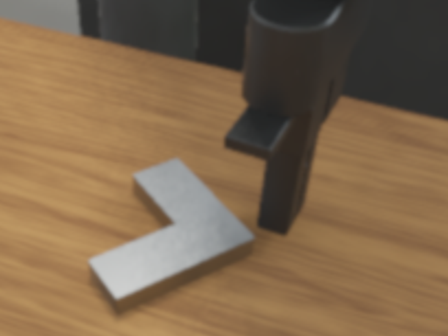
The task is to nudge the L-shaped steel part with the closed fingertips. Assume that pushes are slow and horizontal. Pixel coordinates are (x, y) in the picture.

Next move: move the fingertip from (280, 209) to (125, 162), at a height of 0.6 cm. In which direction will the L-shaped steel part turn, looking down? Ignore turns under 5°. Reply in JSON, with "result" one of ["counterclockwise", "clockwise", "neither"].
{"result": "counterclockwise"}
